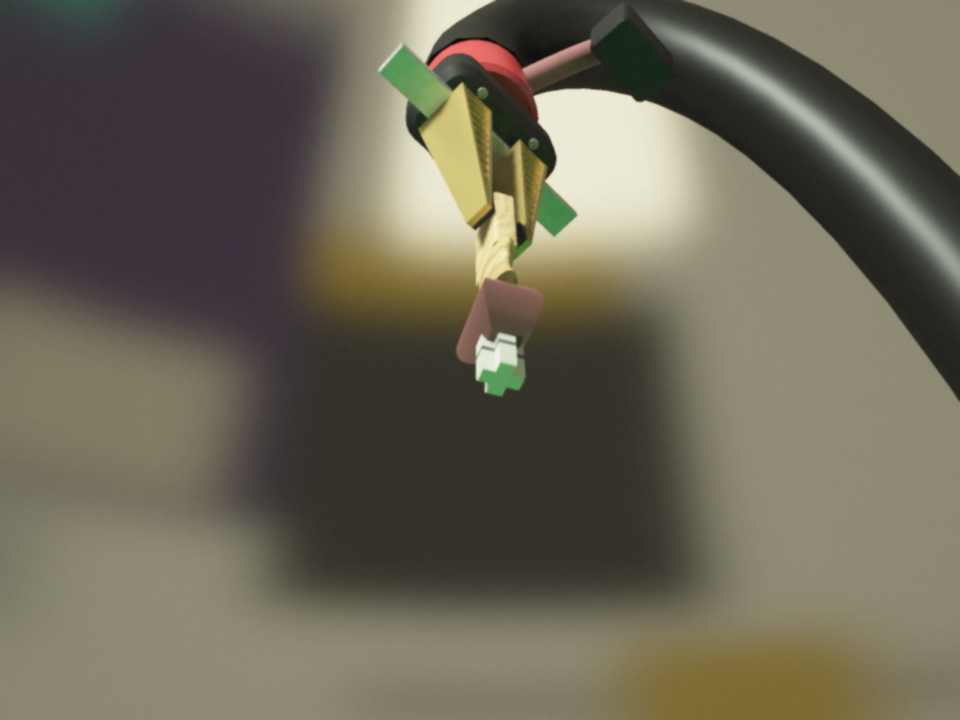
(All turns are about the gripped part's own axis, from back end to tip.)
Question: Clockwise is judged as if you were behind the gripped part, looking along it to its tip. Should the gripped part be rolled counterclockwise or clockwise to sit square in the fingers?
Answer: counterclockwise

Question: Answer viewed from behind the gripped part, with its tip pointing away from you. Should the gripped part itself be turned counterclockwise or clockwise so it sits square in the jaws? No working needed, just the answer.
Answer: counterclockwise

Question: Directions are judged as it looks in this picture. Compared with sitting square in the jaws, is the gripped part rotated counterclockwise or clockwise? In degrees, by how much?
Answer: counterclockwise, 27°

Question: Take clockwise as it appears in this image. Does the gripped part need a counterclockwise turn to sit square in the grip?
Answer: no
